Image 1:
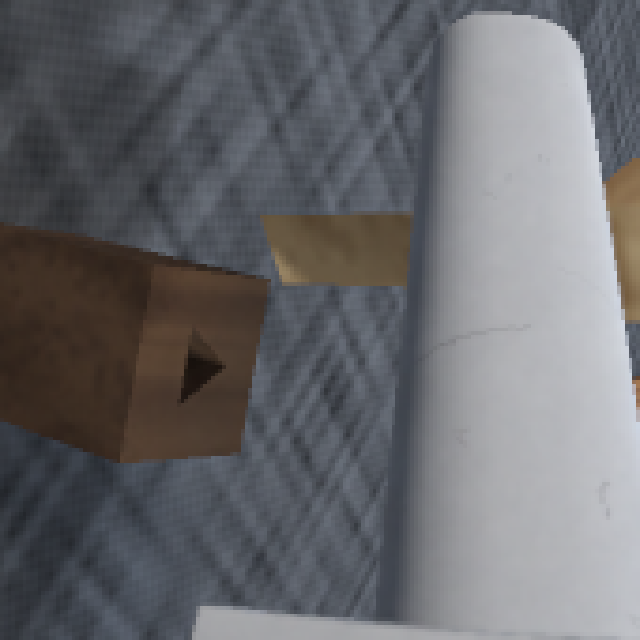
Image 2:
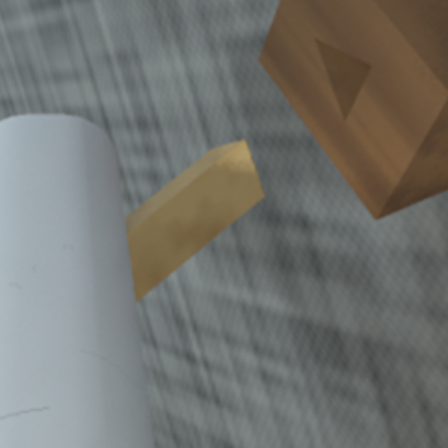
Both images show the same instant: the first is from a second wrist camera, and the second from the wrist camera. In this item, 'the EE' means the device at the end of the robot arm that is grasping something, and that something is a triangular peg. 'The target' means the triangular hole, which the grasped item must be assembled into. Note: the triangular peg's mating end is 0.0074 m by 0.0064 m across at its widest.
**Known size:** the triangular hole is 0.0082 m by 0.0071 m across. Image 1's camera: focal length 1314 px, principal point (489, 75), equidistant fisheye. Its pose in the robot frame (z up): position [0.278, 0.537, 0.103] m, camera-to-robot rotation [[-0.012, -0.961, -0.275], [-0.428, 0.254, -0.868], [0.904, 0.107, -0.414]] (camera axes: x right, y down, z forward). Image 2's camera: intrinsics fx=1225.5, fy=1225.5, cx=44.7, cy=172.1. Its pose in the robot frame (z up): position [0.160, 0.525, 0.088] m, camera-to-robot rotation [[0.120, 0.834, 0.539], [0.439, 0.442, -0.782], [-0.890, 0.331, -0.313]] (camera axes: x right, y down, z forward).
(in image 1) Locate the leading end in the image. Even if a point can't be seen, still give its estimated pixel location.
(282, 240)
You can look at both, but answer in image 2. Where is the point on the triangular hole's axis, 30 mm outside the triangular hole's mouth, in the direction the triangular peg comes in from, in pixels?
(45, 187)
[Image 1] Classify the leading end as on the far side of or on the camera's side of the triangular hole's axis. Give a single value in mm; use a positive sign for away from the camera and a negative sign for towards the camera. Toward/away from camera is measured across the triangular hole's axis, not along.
1.6
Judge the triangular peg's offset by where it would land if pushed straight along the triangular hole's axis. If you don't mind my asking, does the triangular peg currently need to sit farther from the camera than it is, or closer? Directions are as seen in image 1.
closer
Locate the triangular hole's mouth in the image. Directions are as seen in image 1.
(199, 366)
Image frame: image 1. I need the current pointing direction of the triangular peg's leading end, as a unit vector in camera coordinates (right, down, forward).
[-0.80, 0.08, 0.59]
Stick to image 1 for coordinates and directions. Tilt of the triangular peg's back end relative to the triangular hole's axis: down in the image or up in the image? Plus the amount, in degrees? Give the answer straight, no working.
7° up
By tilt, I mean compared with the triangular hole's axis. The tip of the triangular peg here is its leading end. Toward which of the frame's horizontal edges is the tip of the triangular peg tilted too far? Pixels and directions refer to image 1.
Toward the bottom edge
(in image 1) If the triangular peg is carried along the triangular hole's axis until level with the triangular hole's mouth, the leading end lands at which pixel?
(239, 231)
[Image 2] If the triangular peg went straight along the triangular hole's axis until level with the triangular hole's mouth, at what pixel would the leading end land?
(287, 142)
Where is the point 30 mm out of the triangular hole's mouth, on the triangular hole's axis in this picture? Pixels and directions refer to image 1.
(468, 436)
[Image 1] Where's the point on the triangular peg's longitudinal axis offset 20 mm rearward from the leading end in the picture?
(437, 240)
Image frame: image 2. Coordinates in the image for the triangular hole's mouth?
(343, 75)
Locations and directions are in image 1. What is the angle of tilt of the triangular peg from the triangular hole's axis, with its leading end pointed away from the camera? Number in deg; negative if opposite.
15
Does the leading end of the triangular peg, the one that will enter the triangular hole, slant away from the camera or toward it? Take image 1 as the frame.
away
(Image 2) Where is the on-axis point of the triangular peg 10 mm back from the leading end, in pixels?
(169, 218)
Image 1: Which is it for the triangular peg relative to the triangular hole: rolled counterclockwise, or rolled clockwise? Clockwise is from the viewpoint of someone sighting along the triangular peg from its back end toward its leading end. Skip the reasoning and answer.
Counterclockwise
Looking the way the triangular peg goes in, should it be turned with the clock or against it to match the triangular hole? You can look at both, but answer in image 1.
With it
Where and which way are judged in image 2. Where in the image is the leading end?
(243, 159)
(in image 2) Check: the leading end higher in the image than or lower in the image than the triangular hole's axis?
Lower
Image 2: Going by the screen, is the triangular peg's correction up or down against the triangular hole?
The correction is up on the screen.
